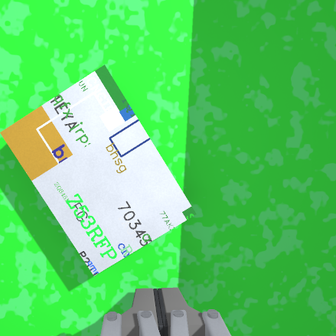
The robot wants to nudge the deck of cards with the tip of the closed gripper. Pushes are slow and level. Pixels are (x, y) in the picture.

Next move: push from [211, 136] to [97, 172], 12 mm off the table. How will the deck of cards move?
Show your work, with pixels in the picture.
In the picture, it goes mostly left.
The center of mass is at [101, 172].
The push's line passes through the center of mass.
Pushing left, through the center of mass, slides it with almost no turn.
Answer: It slides along with almost no turn.
